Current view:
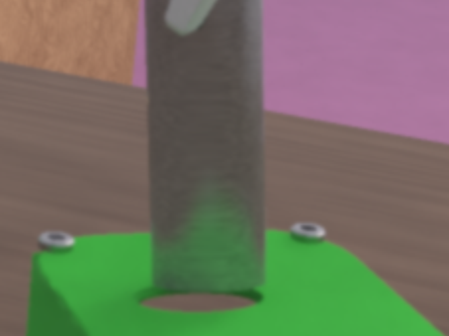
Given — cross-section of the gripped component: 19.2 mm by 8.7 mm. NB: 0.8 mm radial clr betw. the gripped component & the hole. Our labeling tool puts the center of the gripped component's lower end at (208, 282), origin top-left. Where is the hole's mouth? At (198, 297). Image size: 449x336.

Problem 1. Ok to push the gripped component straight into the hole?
Not yet. Tilt the gripped component's upper end 7 deg right, pivoting on its leading end. Roll it 21 deg counterclockwise, as seen from its upper end. Shift the gripped component 1.5 mm left and 3.8 mm towards the camera. Then guide it straight in.
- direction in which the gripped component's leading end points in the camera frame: [0.04, 0.97, 0.26]
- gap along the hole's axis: 1.2 mm
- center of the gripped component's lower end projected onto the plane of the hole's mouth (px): (208, 289)
